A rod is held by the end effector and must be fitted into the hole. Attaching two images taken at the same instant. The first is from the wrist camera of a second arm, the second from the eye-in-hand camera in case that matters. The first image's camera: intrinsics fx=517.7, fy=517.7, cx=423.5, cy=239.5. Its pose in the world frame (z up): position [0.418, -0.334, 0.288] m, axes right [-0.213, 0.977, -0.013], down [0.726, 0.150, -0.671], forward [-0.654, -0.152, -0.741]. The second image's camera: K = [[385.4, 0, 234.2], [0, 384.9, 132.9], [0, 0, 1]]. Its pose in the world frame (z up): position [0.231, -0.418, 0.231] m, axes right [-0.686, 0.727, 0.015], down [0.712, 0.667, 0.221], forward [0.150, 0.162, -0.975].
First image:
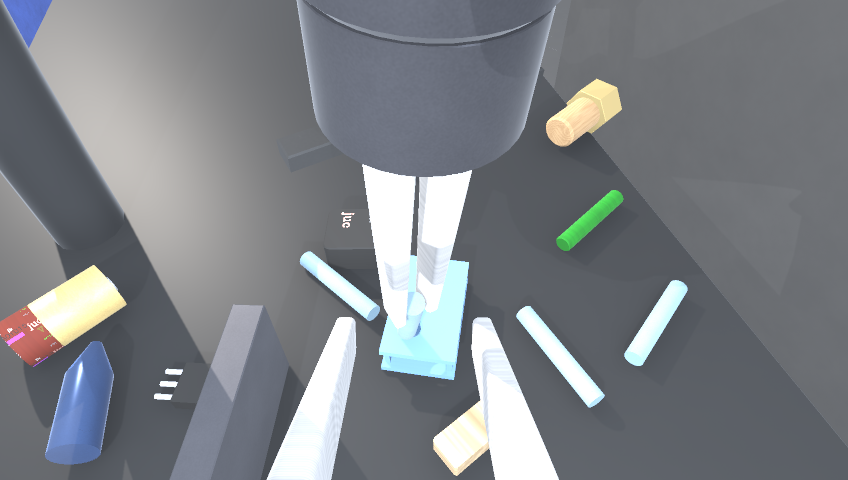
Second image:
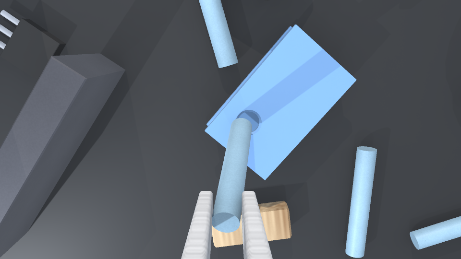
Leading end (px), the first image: (406, 330)
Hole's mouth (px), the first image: (411, 326)
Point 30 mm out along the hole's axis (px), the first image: (409, 297)
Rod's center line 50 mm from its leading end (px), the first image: (410, 312)
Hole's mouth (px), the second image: (248, 122)
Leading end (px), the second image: (241, 126)
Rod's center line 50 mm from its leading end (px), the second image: (231, 188)
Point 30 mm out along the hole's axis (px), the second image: (251, 134)
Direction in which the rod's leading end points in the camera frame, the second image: [0.11, -0.56, 0.82]
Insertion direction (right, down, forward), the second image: [-0.02, -0.22, 0.98]
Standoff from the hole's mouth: 2.4 mm
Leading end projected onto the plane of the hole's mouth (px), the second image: (241, 125)
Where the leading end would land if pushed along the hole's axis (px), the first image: (406, 332)
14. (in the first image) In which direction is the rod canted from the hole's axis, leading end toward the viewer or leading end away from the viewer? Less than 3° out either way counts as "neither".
Away
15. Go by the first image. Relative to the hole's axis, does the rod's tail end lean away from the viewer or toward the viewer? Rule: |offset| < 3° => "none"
Toward
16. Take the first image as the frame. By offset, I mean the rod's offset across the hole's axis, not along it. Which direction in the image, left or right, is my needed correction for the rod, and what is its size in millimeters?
Right, 2.8 mm
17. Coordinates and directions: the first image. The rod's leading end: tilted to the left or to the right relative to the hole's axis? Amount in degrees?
Left, 3°
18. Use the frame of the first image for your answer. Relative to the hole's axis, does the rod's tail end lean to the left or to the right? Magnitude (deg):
Right, 3°
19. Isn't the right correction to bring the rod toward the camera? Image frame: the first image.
No
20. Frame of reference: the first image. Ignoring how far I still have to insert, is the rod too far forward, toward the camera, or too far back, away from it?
It's too far forward.
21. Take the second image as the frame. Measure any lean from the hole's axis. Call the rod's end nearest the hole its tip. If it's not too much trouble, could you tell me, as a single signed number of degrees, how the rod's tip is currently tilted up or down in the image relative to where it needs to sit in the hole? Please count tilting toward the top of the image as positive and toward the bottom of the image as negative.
+22°
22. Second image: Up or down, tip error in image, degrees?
Up 22°
